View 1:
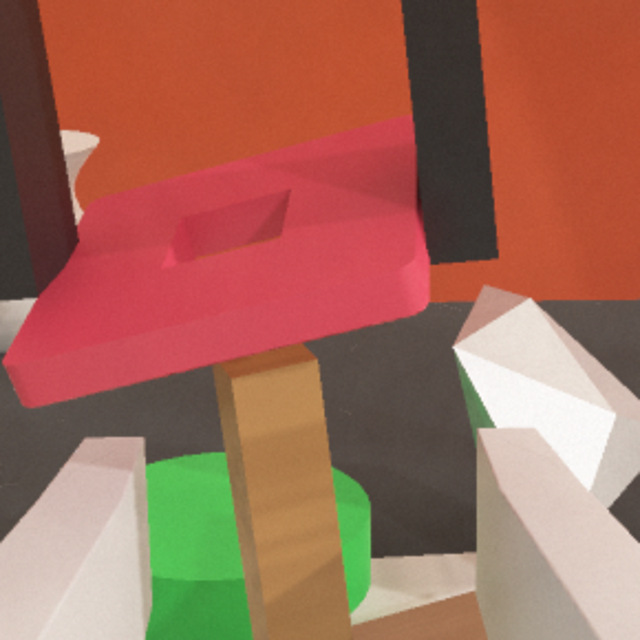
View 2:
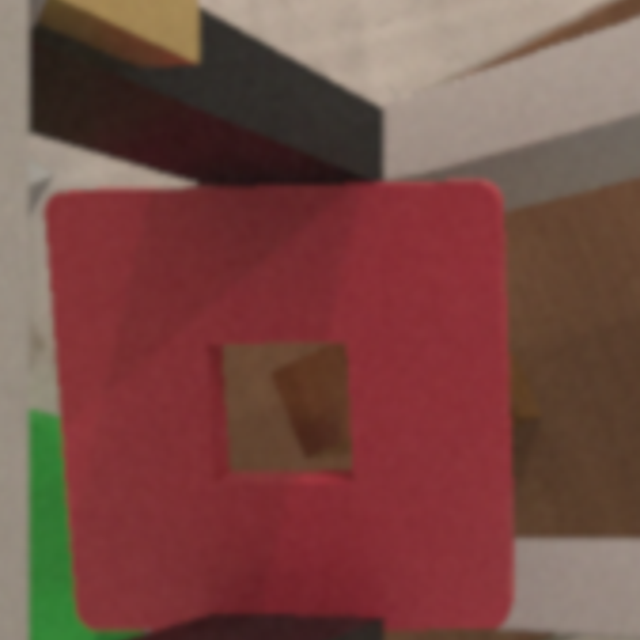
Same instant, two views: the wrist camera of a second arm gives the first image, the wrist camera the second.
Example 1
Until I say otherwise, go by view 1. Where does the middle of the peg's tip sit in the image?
(262, 355)

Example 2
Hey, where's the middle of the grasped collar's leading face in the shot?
(243, 269)

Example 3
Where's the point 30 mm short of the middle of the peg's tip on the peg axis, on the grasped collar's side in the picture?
(221, 53)

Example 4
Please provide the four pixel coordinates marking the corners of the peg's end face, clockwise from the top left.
(210, 351), (292, 333), (317, 359), (231, 378)

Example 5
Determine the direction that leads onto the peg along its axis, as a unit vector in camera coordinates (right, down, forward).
[0.12, 0.95, 0.27]

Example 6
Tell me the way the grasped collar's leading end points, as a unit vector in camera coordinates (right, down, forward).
[0.29, 0.87, 0.39]

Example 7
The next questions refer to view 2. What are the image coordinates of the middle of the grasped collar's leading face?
(293, 403)

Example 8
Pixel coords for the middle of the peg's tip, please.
(328, 396)

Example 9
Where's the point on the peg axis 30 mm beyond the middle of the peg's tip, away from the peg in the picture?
(178, 395)

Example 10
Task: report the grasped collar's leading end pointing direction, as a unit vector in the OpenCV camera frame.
[0.06, -0.17, 0.98]

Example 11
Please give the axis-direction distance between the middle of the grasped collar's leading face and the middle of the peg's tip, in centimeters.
0.91

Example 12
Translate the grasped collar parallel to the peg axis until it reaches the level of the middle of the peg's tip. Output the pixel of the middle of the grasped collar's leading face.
(331, 403)

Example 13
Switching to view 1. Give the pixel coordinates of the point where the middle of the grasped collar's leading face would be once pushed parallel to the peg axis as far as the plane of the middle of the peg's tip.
(256, 357)

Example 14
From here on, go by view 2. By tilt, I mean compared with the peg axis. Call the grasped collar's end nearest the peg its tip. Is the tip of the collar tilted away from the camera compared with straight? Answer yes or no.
yes

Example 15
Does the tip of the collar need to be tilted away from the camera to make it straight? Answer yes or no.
no

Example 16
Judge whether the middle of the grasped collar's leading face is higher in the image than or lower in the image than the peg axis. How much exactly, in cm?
0.06 cm lower

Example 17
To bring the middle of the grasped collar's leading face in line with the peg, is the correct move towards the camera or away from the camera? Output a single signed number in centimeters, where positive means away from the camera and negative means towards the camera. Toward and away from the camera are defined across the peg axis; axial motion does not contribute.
0.03

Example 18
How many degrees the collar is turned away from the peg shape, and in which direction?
23° clockwise

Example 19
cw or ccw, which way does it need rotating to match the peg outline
ccw

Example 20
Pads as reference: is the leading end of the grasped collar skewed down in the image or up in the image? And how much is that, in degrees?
10° up
